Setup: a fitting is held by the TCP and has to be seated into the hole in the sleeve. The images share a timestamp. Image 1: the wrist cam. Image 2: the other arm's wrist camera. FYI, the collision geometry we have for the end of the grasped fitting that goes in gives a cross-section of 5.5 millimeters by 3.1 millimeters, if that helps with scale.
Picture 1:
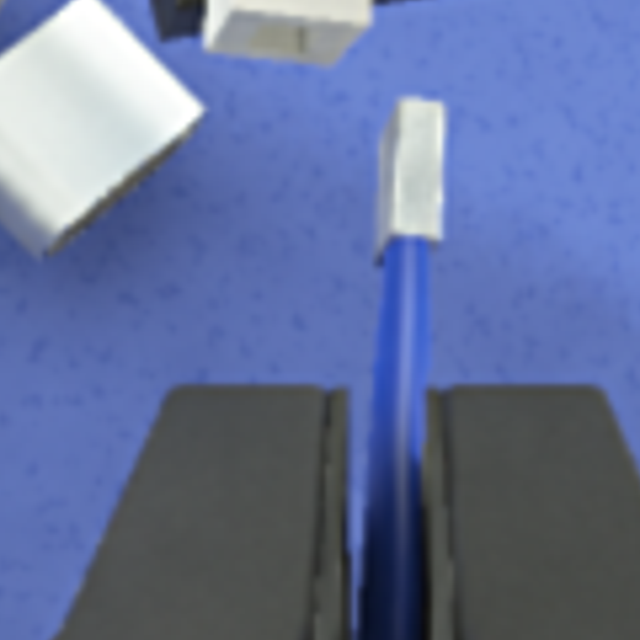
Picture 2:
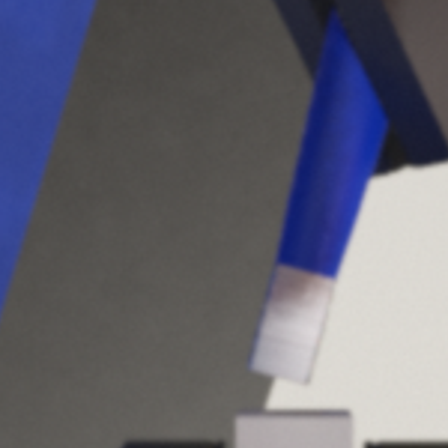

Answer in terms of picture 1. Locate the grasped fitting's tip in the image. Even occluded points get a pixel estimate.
(412, 119)
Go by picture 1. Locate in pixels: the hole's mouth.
(284, 39)
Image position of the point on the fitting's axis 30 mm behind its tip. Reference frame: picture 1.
(390, 585)
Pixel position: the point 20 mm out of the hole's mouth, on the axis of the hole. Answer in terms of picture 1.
(263, 363)
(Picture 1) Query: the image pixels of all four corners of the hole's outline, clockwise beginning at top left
(262, 22), (325, 29), (304, 54), (244, 47)
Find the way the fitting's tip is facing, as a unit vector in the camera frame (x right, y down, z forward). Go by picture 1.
[0.05, -0.92, 0.39]
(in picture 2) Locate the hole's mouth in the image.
(294, 412)
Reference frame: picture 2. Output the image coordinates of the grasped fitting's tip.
(277, 377)
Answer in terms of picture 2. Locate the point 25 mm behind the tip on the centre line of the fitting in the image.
(354, 94)
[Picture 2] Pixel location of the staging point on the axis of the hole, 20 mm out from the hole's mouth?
(294, 197)
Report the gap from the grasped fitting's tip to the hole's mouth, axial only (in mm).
4 mm
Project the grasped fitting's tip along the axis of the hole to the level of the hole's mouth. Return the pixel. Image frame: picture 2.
(277, 421)
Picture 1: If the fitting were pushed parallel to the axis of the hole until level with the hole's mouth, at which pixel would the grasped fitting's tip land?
(415, 60)
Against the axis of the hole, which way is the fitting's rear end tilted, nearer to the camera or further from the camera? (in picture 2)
Further
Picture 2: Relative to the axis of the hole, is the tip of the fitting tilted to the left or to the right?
Left
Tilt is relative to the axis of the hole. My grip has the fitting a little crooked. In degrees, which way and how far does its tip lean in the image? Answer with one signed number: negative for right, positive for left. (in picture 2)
15.3°
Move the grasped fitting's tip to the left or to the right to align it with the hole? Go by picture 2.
Right
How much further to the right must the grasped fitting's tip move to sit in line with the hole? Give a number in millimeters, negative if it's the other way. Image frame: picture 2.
2
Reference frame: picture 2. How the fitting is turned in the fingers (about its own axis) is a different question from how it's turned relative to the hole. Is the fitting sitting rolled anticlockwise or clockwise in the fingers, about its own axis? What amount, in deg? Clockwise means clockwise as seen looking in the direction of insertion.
Clockwise, 12.7°
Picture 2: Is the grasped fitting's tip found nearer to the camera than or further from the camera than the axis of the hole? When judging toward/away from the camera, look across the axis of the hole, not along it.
Nearer
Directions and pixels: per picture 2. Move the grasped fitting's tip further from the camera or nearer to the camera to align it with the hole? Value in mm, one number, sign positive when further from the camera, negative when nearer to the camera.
9
